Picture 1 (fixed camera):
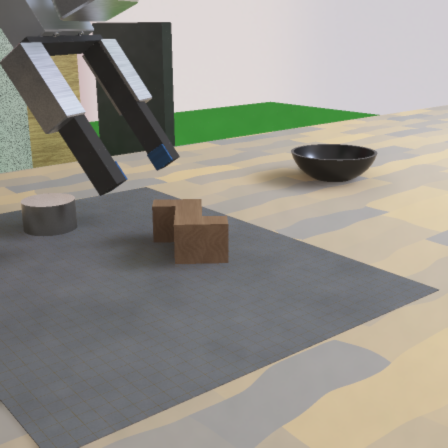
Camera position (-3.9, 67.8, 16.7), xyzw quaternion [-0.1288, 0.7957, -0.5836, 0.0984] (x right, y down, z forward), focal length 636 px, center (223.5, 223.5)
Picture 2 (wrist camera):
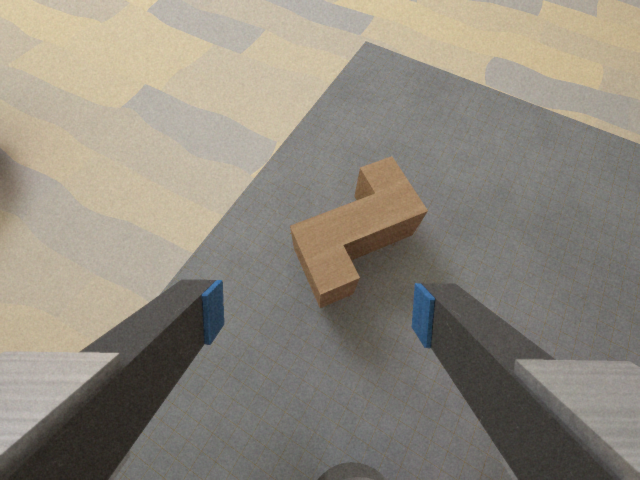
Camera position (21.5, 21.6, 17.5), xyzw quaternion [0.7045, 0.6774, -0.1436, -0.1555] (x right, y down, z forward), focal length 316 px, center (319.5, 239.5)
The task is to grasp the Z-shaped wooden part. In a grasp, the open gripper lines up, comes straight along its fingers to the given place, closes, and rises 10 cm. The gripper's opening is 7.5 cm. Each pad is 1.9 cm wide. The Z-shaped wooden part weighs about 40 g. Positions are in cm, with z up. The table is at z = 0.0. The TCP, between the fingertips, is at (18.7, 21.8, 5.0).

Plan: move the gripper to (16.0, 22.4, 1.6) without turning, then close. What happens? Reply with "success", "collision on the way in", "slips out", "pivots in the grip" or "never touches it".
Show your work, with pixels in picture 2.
Open fingertips: (256, 267) and (398, 270)
Their height above the table: 1.6 cm
Way in: clear.
The fingers overlap it by 2.1 cm from their tips.
Width at the pads: 2.9 cm
Once gripped, the pads press on it head-on.
Weight: about 40 g
Center of mass: (356, 230)
The pads can hold that.
Answer: success

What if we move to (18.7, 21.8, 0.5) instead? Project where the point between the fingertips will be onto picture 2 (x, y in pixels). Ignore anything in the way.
(318, 323)

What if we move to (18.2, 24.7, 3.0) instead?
(380, 301)

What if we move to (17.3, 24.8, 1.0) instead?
(374, 294)
